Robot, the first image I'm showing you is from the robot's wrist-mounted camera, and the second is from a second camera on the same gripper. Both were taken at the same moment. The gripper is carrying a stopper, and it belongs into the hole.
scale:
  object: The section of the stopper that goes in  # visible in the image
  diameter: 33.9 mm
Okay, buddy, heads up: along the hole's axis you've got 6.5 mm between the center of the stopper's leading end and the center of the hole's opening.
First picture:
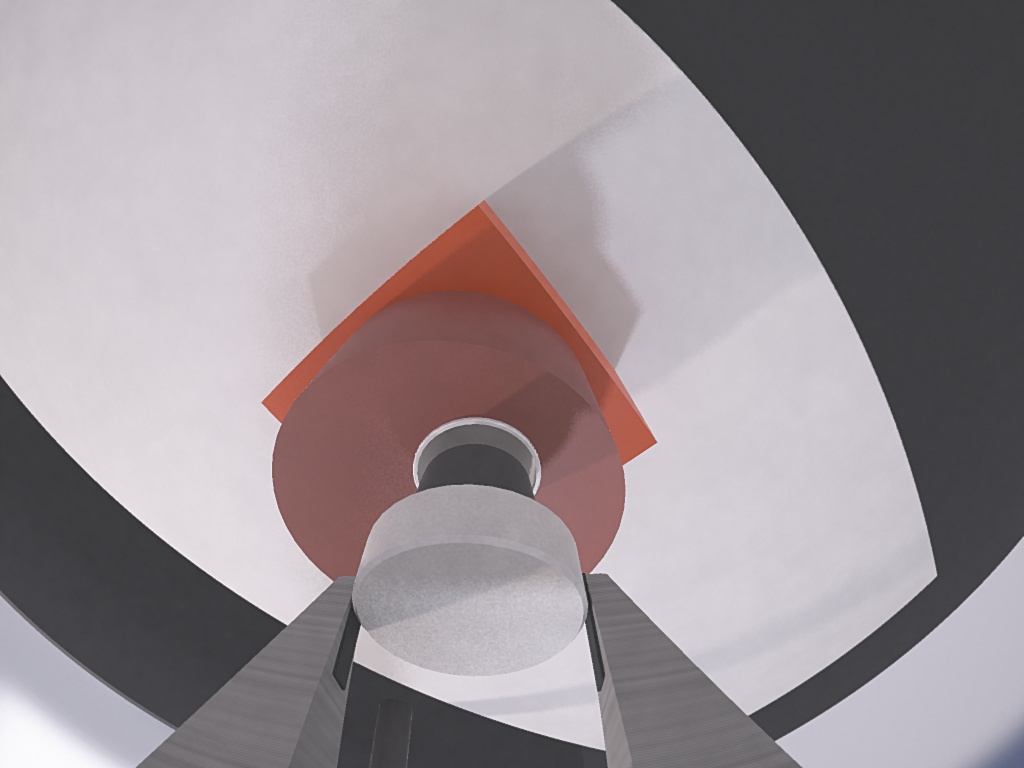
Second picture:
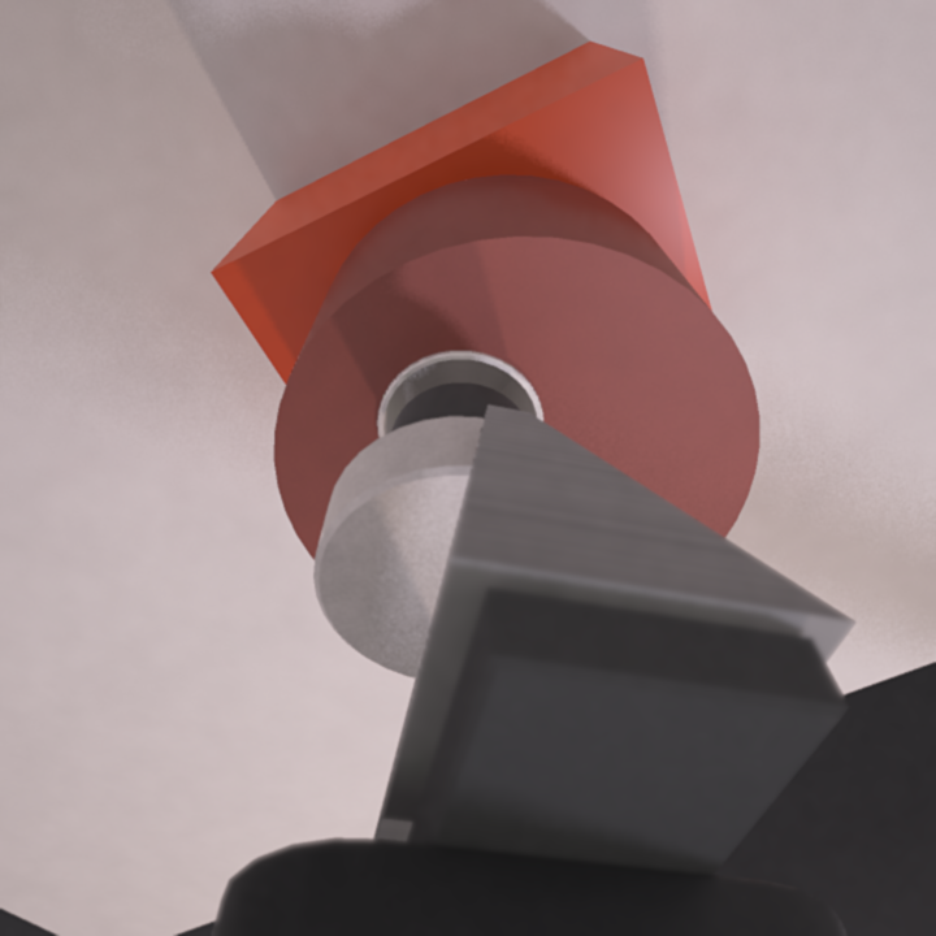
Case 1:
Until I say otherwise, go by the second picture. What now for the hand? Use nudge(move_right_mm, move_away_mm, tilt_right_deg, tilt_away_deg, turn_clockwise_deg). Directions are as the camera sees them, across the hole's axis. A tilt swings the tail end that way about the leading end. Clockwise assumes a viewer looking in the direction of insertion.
nudge(-0.1, 0.0, 0, 0, 0)
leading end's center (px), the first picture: (475, 490)
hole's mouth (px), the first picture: (476, 476)
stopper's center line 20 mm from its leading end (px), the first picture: (473, 540)
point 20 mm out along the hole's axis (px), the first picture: (474, 522)
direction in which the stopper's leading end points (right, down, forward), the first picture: [-0.03, -0.41, 0.91]
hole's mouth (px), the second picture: (460, 429)
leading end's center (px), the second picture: (461, 445)
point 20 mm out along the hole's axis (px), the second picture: (460, 481)
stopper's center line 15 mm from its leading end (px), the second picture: (460, 486)
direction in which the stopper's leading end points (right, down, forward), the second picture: [-0.01, -0.56, 0.83]
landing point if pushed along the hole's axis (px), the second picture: (461, 429)
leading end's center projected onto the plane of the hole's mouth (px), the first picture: (476, 476)
